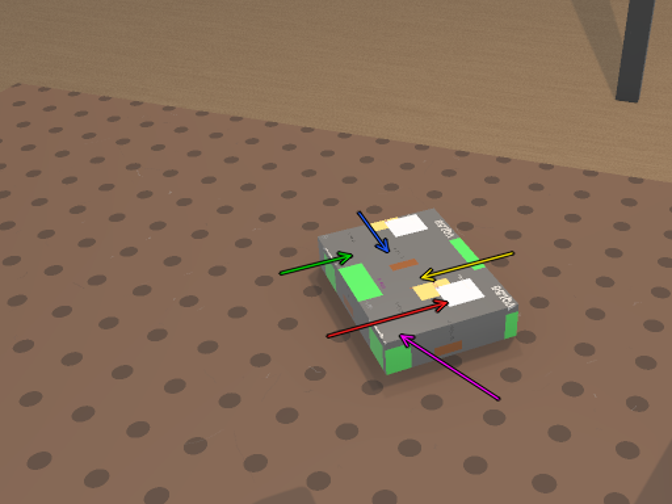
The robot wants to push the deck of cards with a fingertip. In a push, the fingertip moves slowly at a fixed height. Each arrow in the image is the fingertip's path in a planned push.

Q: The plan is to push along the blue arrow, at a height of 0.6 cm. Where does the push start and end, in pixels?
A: From [359, 212] to [387, 251]

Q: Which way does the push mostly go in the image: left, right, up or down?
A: down

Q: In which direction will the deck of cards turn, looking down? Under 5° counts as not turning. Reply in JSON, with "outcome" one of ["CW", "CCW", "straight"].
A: {"outcome": "straight"}
